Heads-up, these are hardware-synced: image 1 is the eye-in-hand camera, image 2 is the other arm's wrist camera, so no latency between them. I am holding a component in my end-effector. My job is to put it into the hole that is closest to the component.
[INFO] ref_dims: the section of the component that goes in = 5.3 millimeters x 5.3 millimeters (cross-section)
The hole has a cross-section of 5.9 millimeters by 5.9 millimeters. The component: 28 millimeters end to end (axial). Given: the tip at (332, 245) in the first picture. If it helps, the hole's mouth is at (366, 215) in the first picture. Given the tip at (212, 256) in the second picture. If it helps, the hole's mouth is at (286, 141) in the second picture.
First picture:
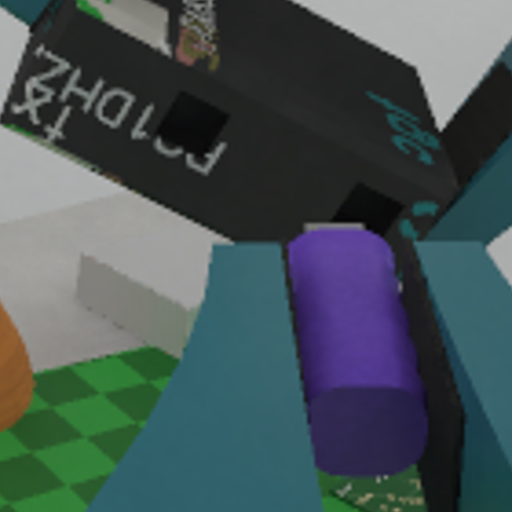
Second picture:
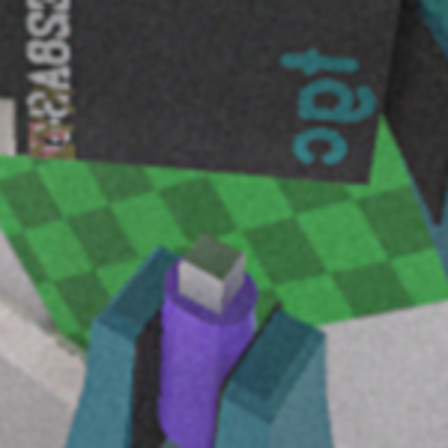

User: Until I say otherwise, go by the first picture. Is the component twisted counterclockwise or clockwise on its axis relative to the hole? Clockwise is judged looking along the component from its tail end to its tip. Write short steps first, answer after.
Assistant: Across its tip, its midline runs from (304, 245) to (361, 245)
Matched to the hole, that would run from (308, 233) to (356, 257)
So it's rolled about 30° counterclockwise
Answer: counterclockwise

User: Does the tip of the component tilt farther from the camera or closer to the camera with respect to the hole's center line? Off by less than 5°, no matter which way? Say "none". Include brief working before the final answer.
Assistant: Tip at (332, 245)
20 mm back along its center line: (353, 370)
If it were straight, that would be at (351, 369)
The difference has a component of 1.3 px farther from the camera
At about 10.41 px/mm, that's 1.3 / 10.41 = 0.1 mm
Its tail end leans asin(0.1 / 20) = 0° that way
Answer: none

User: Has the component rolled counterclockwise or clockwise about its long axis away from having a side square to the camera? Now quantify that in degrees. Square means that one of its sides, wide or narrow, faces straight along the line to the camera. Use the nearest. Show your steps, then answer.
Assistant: Across its tip, its midline runs from (304, 245) to (361, 245)
Square to the camera, that would run from (305, 250) to (360, 241)
So it's rolled about 10° clockwise
Answer: clockwise, 10°

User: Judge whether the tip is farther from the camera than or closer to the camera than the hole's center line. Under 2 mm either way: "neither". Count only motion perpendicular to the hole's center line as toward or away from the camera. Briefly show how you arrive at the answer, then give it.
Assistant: The first picture: tip at (332, 245), hole at (366, 215)
The second picture: tip at (212, 256), hole at (286, 141)
Let g be the gap along the axis, d the offset away from the first picture's camera, and s the offset to the right in the first picture
s ≈ -3.9 mm
In the first picture it looks 2.2 mm out along the axis: 0.48 g + 0.88 d + 0.02 s = 2.2
In the second picture it looks 13.8 mm out along the axis: 0.76 g - 0.55 d + 0.35 s = 13.8
Solving: g = 15.6 mm, d = -5.9 mm
Answer: closer

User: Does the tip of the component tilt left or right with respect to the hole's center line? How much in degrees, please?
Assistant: 0°
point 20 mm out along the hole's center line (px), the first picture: (388, 317)
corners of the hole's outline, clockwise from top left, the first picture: (357, 181), (405, 205), (375, 248), (328, 224)
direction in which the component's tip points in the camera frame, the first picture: [0.02, -0.38, 0.92]
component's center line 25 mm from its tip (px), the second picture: (202, 406)
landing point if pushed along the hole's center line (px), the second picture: (222, 148)
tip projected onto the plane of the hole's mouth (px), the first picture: (321, 171)

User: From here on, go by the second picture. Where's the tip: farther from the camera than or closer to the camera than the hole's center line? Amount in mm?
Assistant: closer, 2.8 mm

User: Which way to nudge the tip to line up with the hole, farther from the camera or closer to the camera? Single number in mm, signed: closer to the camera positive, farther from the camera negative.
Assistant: -2.8
